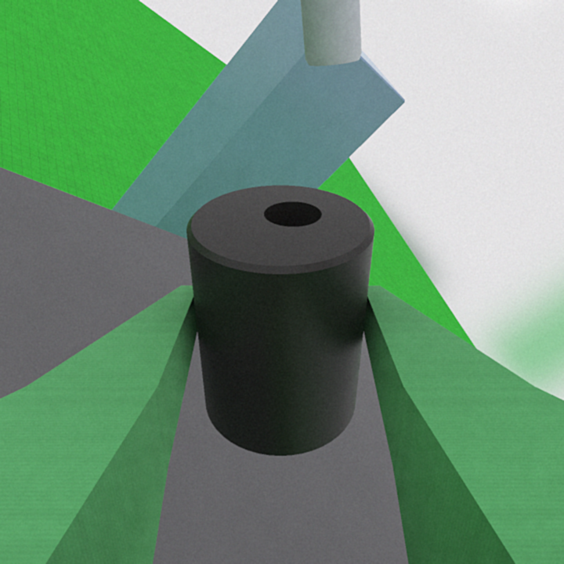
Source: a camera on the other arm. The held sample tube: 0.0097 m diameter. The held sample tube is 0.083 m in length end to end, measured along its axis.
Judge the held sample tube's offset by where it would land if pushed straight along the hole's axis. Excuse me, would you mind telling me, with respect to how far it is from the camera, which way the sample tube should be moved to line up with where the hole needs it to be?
Nearer the camera

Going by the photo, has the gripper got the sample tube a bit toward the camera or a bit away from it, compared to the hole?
A bit away from the camera, 4.8 mm.

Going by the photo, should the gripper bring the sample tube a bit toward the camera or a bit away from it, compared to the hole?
A bit toward the camera, 4.8 mm.

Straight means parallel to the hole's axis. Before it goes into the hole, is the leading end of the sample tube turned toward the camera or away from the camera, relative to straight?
toward

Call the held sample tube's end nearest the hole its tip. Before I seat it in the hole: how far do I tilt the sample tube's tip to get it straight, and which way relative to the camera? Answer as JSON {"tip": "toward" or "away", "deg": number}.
{"tip": "away", "deg": 4.4}

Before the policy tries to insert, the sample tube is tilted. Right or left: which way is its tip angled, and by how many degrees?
Right, 6.7 degrees

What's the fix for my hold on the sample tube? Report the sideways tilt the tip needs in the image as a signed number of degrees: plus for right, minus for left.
-6.7°

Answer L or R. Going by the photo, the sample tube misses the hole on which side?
R
